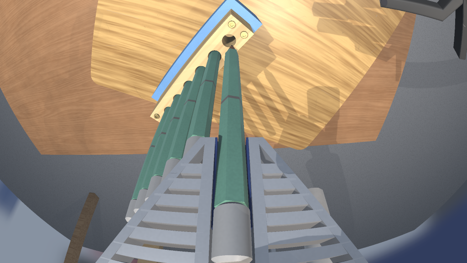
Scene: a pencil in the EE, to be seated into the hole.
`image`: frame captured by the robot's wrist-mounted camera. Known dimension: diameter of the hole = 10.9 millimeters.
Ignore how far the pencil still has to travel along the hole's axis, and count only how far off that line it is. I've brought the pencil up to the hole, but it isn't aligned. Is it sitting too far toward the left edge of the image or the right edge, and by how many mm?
The right edge, 2.2 mm

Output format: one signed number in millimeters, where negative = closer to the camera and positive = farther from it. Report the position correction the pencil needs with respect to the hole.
-3.5

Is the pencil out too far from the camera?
Yes

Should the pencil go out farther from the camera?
No
